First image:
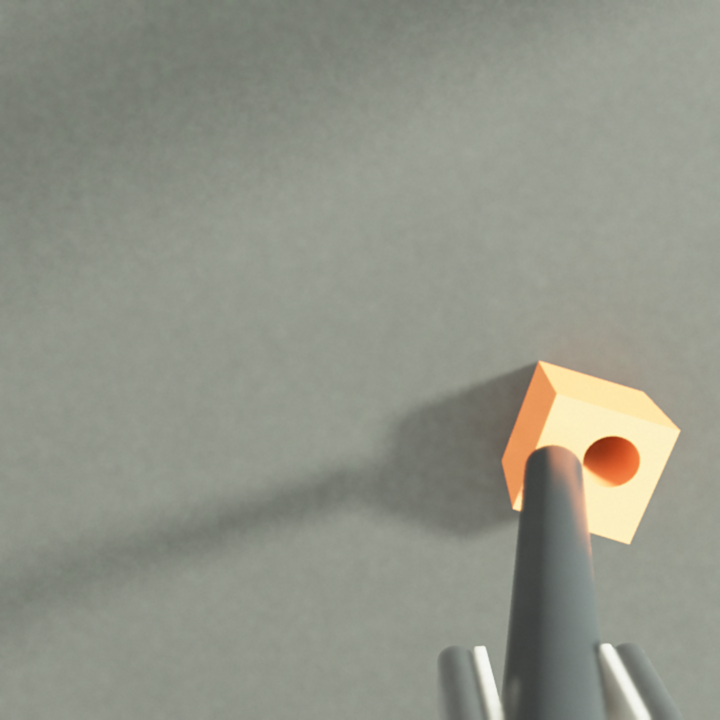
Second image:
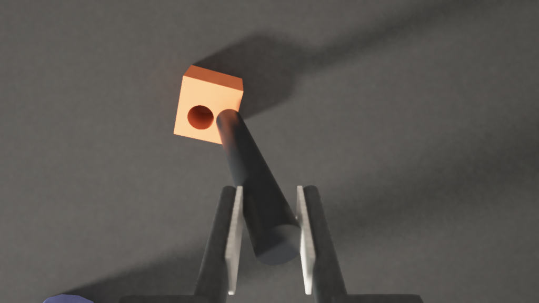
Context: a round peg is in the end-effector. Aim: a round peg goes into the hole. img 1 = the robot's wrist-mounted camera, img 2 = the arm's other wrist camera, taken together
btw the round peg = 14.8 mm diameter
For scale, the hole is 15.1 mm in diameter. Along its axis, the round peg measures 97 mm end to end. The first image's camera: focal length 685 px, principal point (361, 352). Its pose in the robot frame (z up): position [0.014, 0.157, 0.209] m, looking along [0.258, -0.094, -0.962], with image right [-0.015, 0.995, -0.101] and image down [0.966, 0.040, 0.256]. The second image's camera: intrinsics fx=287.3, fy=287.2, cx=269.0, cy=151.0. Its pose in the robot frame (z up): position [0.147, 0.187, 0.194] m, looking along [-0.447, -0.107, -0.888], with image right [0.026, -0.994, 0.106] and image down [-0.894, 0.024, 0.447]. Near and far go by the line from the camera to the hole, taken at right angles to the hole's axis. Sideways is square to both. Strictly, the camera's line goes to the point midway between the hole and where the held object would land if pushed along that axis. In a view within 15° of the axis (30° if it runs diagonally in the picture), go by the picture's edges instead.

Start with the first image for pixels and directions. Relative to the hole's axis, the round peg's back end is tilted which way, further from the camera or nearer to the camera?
Nearer
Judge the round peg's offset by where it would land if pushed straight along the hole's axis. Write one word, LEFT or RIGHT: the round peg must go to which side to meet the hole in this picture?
RIGHT
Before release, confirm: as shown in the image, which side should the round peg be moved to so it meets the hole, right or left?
Right
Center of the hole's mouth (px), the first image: (611, 461)
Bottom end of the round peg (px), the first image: (553, 471)
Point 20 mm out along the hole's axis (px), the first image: (632, 495)
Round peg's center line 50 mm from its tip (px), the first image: (553, 574)
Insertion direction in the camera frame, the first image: [0.10, -0.26, 0.96]
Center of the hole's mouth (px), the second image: (200, 117)
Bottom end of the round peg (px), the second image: (229, 121)
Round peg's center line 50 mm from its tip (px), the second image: (246, 164)
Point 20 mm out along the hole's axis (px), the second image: (196, 130)
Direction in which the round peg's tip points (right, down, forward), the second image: [-0.27, -0.45, 0.85]
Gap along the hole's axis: 7.5 mm
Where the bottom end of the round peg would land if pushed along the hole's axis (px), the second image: (229, 116)
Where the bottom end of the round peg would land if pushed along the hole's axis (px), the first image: (548, 459)
